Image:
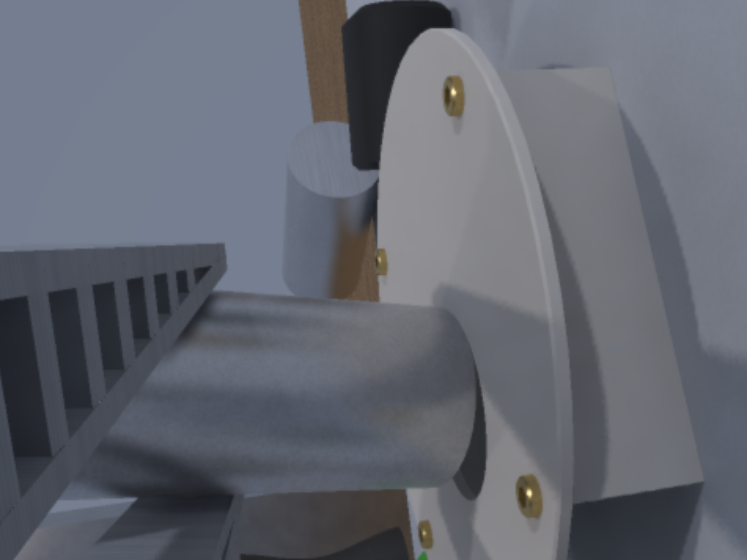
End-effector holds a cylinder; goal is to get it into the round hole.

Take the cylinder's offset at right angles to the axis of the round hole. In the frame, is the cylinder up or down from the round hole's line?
It's up from the line in the frame.
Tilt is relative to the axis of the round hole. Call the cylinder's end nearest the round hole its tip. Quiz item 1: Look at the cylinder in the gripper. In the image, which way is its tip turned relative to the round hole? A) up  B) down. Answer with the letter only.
B
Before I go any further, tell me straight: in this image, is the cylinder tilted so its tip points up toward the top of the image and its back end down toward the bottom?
No
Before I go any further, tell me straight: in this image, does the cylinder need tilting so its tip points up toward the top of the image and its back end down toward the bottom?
Yes
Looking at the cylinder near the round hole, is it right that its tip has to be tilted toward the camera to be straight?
Yes
